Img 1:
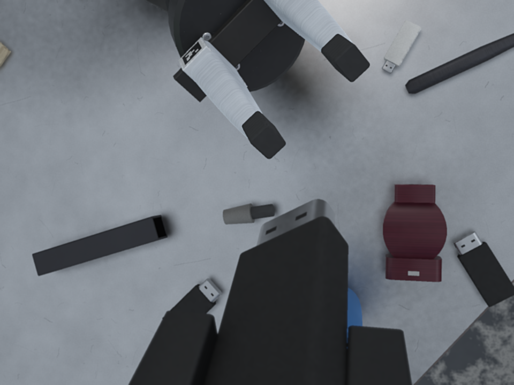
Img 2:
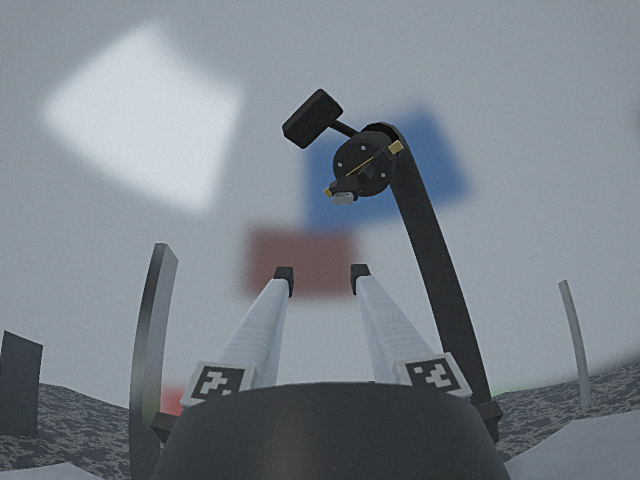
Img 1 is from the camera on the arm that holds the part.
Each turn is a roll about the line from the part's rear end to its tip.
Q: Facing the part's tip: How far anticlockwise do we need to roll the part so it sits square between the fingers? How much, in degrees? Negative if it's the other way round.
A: 30.8

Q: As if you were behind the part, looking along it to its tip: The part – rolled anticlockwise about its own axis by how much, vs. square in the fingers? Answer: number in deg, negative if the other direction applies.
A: 30.8
